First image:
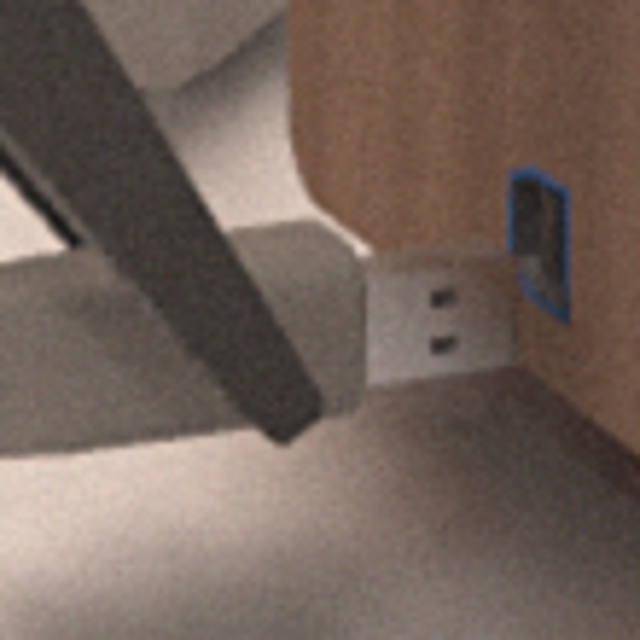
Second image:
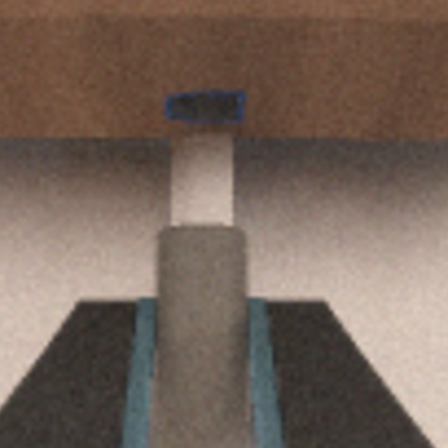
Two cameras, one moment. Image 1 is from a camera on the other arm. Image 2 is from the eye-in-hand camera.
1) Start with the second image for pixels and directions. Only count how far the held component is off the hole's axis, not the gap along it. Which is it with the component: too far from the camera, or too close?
Too far from the camera, 4 mm.
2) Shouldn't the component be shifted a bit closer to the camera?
Yes
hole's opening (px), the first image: x=538, y=237
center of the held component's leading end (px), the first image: x=495, y=293
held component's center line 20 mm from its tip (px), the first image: x=230, y=330
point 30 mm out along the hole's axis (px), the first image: x=137, y=292
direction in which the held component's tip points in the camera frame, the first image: [0.98, -0.12, 0.18]
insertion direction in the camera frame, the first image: [0.98, -0.12, 0.18]
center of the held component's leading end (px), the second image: x=202, y=142
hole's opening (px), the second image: x=204, y=107
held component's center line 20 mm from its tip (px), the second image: x=202, y=305
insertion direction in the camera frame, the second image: [0.00, -0.98, 0.20]
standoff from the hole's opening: 3 mm
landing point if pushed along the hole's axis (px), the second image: x=202, y=118
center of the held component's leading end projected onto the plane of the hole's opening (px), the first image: x=535, y=288
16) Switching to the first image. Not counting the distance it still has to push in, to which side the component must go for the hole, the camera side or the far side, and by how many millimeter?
To the camera side, 2 mm.
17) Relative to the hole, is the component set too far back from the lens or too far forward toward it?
Too far back from the lens, 2 mm.
